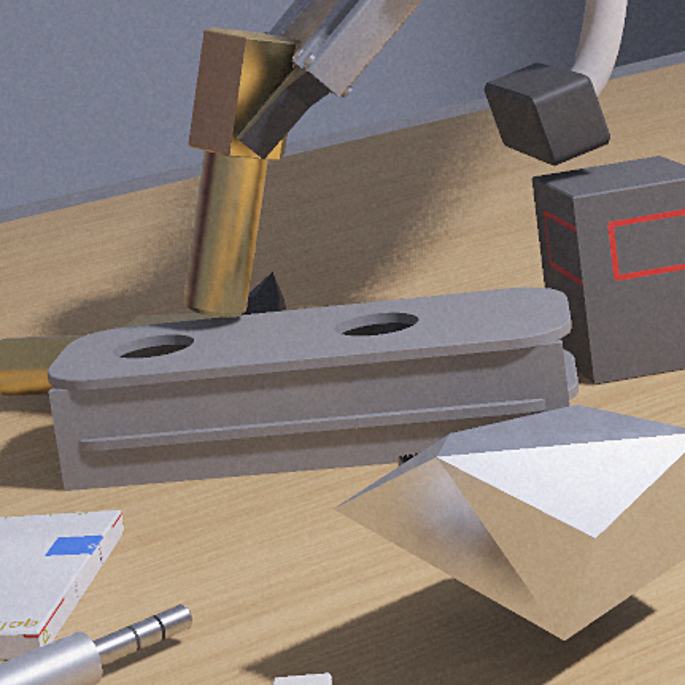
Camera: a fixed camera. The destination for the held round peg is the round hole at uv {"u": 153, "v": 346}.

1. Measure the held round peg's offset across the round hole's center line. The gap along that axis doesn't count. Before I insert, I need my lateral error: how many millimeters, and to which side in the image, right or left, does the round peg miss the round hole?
22 mm, right

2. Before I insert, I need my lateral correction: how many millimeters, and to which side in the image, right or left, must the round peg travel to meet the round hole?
22 mm, left

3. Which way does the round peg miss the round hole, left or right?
right

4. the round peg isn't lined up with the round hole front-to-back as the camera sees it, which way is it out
back, away from the camera

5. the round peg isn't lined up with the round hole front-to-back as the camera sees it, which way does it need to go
forward, toward the camera

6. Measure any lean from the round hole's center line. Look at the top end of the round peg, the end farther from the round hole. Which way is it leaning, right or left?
Right

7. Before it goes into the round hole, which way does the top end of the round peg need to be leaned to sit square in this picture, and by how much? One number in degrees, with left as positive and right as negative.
16.1°
